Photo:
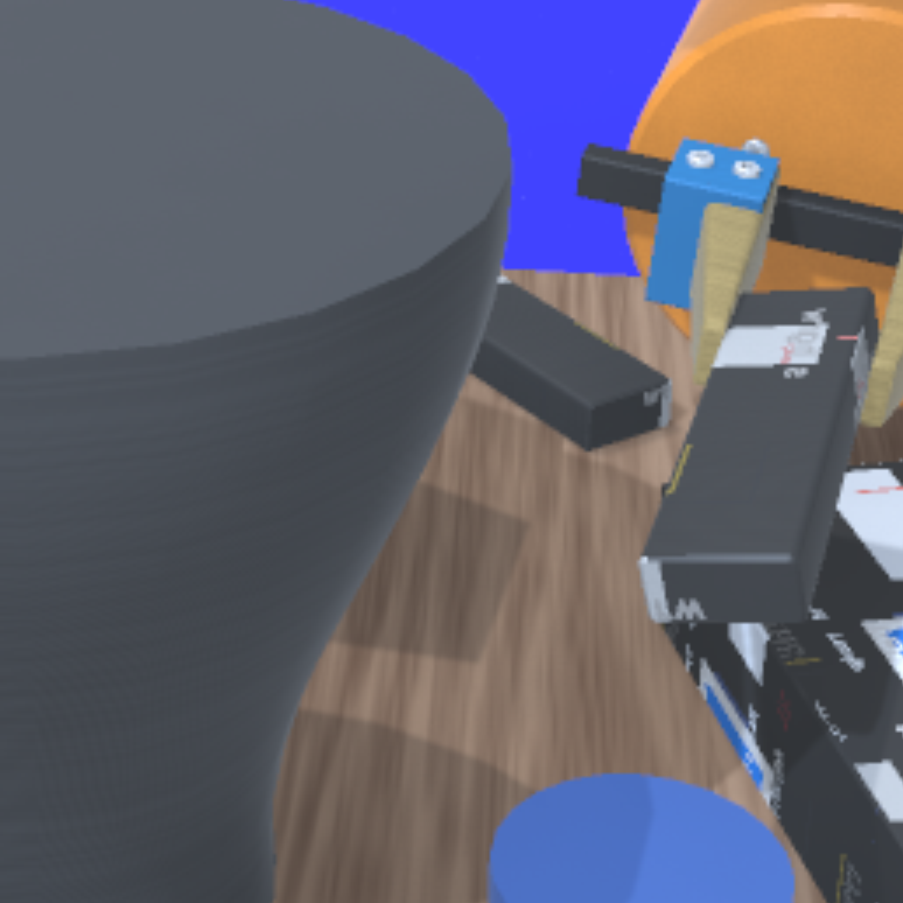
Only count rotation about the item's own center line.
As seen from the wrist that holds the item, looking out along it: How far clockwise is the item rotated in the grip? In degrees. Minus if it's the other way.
18
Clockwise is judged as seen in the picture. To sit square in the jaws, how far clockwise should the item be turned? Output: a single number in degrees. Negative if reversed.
18
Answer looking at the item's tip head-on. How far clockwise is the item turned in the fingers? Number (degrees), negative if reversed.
-18
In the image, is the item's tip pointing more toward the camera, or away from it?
toward
